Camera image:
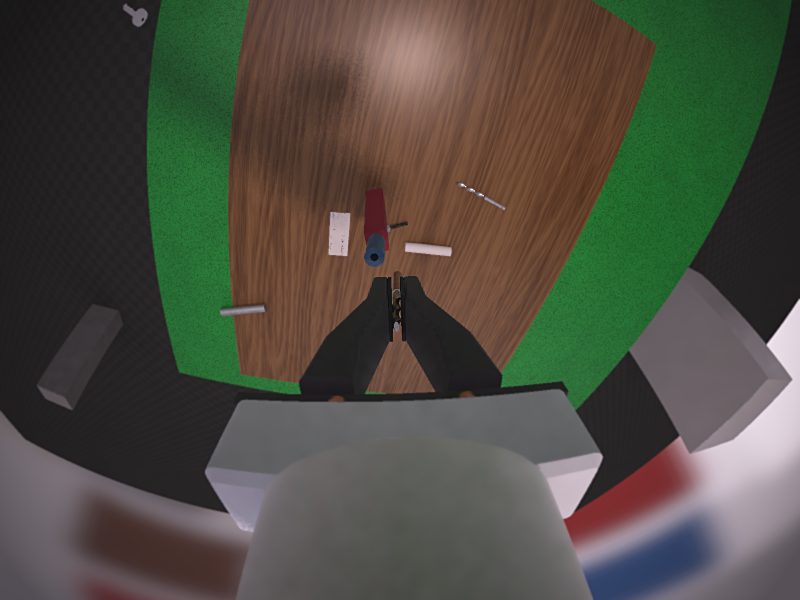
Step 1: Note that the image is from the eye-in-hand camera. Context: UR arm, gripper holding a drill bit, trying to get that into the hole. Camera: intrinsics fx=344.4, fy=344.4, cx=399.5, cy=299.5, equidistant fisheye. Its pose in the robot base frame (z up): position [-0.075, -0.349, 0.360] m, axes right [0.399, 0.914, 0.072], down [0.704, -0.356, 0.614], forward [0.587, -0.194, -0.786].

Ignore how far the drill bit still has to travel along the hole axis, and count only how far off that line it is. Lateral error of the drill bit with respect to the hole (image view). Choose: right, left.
Right
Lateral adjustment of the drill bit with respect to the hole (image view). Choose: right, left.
Left
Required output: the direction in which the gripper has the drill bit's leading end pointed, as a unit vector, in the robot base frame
[0.26, -0.04, -0.97]
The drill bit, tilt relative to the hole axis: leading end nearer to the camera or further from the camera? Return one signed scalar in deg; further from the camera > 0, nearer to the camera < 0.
0
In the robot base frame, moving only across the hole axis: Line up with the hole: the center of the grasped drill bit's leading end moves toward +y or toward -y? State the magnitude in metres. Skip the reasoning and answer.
-y, 0.0140 m
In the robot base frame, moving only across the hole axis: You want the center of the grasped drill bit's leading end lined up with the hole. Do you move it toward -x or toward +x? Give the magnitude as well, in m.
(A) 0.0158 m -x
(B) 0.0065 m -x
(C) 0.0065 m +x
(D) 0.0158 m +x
B
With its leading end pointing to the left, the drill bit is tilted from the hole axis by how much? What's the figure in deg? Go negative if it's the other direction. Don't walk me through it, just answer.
-2
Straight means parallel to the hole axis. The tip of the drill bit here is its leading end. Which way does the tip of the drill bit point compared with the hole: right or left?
Right
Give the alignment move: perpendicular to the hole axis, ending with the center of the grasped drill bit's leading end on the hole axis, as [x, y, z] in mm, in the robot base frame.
[-6.5, -14.0, -0.8]
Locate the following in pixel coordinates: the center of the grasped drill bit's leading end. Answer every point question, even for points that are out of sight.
[397, 274]
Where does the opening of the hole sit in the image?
[374, 257]
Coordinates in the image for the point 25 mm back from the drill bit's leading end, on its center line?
[397, 289]
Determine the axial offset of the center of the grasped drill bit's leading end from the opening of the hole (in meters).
0.0365 m
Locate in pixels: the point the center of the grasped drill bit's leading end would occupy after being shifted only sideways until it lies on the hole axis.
[371, 274]
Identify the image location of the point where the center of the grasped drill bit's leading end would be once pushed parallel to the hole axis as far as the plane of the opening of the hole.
[396, 257]
